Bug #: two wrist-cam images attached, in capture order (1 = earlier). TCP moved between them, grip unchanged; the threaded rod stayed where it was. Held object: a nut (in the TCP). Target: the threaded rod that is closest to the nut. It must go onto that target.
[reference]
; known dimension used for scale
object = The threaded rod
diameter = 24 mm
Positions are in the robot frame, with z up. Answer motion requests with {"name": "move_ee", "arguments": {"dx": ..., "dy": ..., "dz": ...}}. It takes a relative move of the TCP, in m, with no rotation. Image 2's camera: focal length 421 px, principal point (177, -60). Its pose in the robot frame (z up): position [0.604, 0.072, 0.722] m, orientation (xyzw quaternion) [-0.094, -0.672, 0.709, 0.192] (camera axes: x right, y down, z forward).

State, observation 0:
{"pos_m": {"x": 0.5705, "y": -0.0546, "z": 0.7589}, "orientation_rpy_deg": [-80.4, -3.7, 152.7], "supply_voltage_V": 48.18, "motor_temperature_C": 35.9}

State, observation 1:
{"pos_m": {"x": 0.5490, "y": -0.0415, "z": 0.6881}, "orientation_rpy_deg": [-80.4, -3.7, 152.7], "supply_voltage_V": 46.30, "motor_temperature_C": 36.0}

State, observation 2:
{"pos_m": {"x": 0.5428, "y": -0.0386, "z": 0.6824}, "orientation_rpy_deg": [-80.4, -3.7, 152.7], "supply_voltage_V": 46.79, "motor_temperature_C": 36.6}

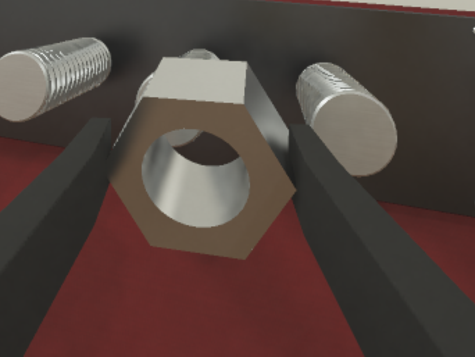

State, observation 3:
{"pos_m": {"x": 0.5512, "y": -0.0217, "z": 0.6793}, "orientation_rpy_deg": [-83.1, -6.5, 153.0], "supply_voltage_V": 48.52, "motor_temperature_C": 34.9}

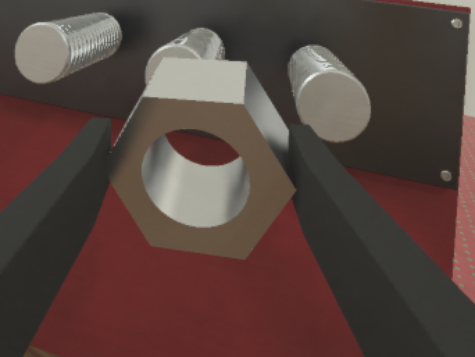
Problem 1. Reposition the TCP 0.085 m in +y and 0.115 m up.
{"name": "move_ee", "arguments": {"dx": 0.0000, "dy": 0.0850, "dz": 0.1150}}
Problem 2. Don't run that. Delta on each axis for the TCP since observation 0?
{"x": -0.0193, "y": 0.0329, "z": -0.0796}
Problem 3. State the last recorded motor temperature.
34.9 C
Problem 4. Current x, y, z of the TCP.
{"x": 0.5512, "y": -0.0217, "z": 0.6793}
